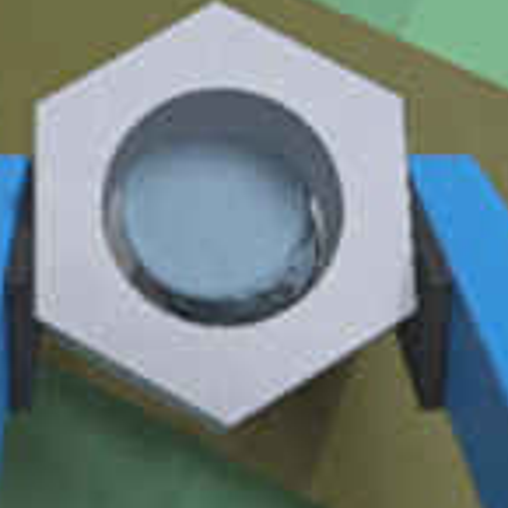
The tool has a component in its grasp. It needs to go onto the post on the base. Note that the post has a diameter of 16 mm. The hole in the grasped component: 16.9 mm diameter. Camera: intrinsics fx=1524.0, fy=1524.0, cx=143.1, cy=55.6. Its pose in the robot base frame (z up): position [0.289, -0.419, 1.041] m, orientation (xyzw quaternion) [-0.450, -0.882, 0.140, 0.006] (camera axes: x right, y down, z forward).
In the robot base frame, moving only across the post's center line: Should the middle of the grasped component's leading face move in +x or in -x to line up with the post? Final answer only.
-x

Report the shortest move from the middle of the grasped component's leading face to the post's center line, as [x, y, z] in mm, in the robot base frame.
[-2.5, -2.1, 0.0]

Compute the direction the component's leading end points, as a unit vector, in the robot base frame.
[0.09, -0.08, -0.99]

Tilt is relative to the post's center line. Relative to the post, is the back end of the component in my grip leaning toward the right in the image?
Yes

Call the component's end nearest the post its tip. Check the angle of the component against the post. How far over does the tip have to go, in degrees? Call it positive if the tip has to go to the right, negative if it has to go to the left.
+7°

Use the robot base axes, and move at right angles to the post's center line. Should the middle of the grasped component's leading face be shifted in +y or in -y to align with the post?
-y

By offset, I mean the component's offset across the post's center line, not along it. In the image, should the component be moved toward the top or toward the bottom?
Top

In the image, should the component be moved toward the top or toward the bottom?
Top

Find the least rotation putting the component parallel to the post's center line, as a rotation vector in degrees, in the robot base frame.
[4, 5, 0]
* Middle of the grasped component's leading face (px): (213, 237)
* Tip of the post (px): (213, 201)
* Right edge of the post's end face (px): (304, 199)
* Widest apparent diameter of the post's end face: 181 px
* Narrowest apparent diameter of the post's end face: 178 px
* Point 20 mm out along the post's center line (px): (192, 153)

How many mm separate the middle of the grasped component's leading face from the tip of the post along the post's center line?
Hard to tell from nearly end-on: about 0 to 5 mm. A look from the side would help.
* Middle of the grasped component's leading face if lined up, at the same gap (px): (210, 196)
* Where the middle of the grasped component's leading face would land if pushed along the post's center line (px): (216, 242)
